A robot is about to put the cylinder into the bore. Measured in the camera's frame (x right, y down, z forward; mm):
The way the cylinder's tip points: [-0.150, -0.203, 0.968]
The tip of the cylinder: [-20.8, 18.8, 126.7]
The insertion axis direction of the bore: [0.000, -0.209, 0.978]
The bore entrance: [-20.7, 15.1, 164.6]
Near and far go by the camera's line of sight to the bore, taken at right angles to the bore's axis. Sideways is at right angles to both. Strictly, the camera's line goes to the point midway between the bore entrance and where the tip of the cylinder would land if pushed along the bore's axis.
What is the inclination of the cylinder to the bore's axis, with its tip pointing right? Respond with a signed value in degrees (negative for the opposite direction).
-7.8

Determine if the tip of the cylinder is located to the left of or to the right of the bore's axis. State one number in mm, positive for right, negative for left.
-1.8

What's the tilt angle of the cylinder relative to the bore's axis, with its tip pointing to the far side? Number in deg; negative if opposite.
3.7

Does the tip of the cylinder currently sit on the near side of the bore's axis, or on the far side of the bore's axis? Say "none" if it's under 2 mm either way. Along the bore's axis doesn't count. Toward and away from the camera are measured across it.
Near side
